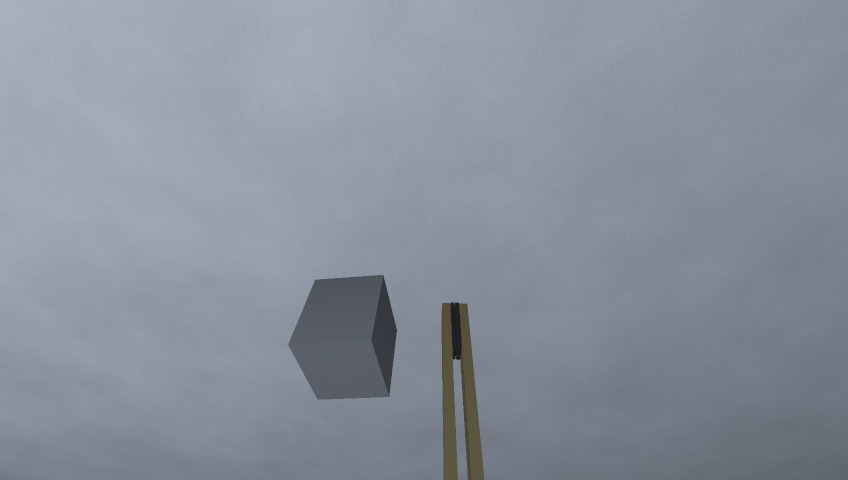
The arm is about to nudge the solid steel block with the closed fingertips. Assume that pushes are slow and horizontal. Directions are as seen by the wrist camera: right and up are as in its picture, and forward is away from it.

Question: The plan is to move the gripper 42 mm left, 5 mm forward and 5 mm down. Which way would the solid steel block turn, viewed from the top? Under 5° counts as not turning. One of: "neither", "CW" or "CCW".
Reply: CCW

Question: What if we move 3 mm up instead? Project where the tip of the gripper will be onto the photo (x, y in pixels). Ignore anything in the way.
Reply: (454, 302)

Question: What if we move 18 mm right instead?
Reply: (494, 309)

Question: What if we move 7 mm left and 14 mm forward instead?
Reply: (436, 304)
